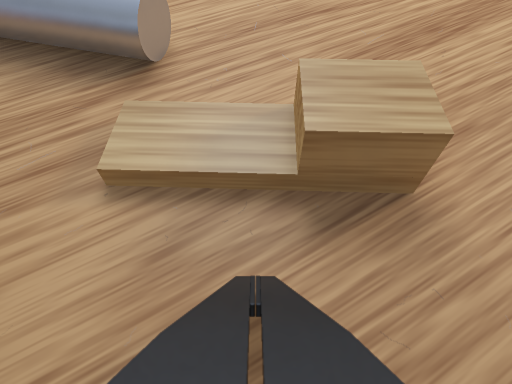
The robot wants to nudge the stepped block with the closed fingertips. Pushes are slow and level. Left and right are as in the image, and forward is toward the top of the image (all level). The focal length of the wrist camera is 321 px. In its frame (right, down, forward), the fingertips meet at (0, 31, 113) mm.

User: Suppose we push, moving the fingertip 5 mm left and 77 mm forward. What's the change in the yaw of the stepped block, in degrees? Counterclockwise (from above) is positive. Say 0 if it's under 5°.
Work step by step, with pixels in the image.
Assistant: The push goes from (255, 280) to (245, 128).
In the image, it goes mostly up.
The center of mass is at (302, 132). Projected to the push's height, it's at (300, 145).
The push's line passes left of the center of mass.
Pushing up, left of the center of mass, turns it clockwise.
Answer: -30
